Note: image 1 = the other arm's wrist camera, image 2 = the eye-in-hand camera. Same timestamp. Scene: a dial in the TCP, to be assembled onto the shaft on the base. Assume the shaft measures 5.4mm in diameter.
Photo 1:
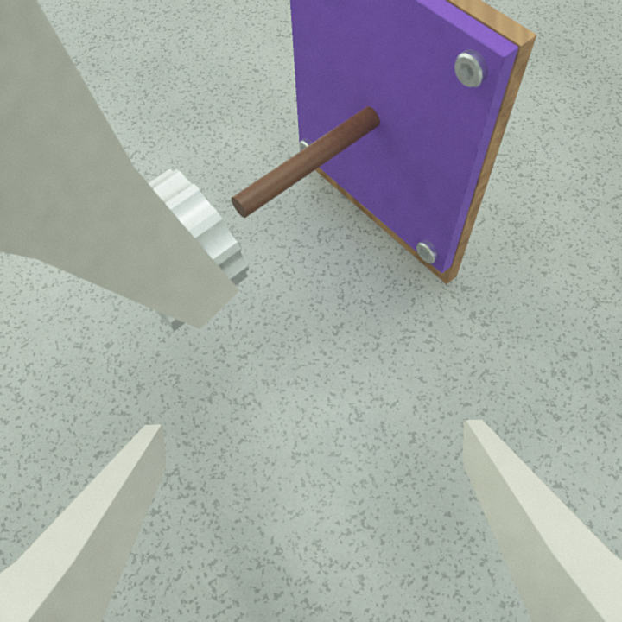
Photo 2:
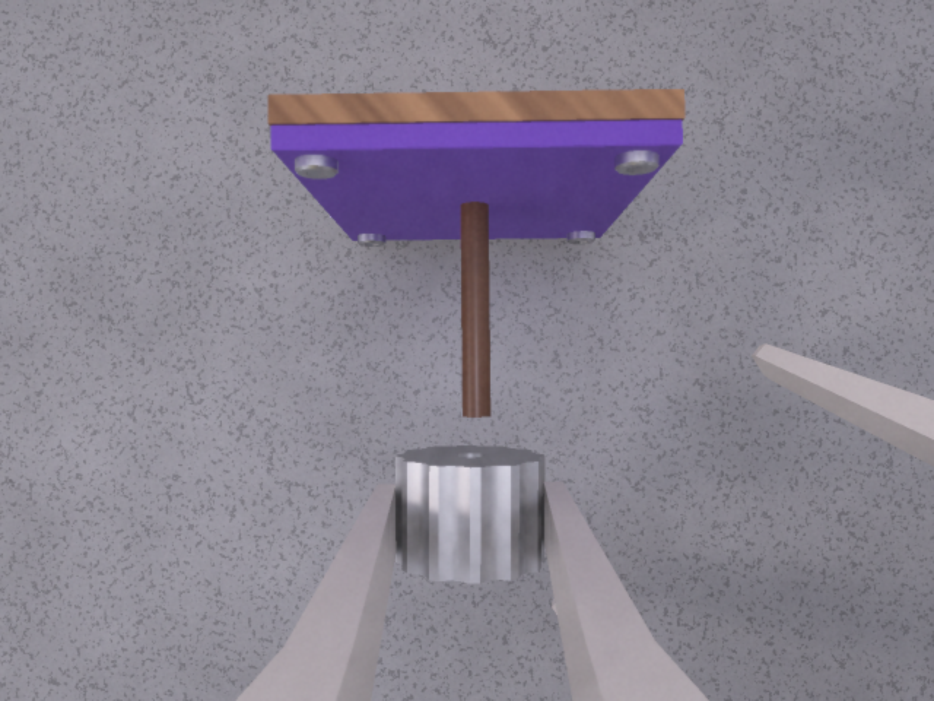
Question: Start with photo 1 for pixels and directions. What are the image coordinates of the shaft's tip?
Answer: [238, 207]
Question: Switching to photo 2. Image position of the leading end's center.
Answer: [470, 455]
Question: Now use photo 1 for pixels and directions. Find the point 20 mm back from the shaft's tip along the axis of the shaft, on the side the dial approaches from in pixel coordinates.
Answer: [163, 258]
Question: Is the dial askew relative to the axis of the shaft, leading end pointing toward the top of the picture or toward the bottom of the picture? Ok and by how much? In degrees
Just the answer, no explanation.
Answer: 1° up
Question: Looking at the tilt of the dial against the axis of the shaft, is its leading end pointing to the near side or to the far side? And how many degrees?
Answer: 3° to the near side
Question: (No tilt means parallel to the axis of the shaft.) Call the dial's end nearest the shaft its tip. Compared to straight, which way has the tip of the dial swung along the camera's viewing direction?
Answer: Toward the camera
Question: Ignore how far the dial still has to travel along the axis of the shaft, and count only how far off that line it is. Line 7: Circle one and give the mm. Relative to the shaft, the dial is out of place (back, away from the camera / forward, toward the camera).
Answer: Back, away from the camera, 1.3 mm
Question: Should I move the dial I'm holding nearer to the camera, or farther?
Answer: I should move it nearer.
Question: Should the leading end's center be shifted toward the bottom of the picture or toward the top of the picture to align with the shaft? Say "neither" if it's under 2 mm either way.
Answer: neither
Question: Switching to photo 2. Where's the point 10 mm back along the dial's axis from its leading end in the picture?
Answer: [470, 507]
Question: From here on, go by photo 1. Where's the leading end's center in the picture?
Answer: [209, 224]
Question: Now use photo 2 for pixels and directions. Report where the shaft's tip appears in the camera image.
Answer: [476, 416]
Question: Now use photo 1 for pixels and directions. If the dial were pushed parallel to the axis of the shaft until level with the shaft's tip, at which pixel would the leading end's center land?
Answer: [235, 206]
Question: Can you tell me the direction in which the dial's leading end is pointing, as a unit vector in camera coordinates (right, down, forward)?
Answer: [0.76, -0.60, 0.24]
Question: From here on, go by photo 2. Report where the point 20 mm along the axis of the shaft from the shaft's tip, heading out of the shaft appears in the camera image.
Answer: [477, 523]
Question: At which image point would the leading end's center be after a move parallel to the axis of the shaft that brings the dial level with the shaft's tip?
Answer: [470, 416]
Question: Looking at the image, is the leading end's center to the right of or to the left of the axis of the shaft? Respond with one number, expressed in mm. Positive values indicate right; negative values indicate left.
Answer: -1.2
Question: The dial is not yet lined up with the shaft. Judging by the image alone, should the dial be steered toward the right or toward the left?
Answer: Toward the right
